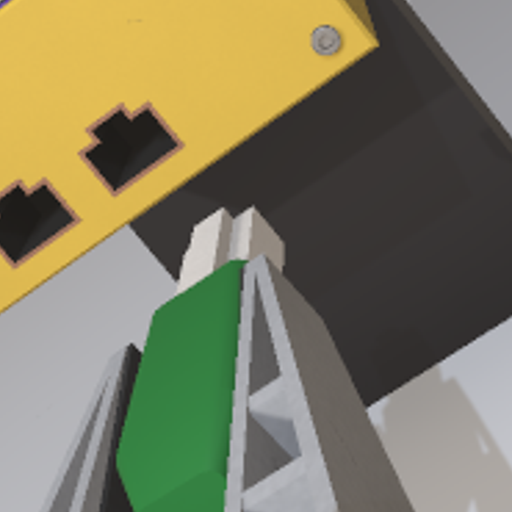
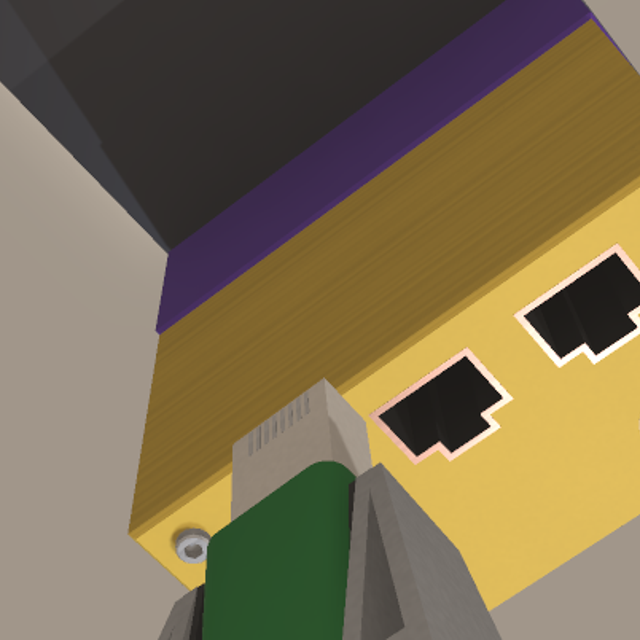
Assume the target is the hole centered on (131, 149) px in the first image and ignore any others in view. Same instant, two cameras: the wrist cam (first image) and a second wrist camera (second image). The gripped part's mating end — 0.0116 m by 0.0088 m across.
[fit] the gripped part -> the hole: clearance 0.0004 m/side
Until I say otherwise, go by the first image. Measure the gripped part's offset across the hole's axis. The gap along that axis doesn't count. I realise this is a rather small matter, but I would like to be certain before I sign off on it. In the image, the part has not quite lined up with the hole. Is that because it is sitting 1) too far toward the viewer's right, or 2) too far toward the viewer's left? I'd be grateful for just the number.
1
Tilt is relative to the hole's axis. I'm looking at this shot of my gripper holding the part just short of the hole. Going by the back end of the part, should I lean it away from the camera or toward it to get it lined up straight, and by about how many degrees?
Toward the camera, 2°
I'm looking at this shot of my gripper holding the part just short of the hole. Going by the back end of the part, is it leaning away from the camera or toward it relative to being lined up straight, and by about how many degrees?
Away from the camera, 2°
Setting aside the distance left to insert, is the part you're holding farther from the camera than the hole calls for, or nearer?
Farther
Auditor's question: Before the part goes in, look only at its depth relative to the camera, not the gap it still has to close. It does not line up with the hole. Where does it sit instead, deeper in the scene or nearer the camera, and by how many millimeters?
Deeper in the scene, 3.3 mm
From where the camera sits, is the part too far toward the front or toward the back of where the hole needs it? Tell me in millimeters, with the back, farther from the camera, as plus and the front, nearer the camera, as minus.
+3.3 mm
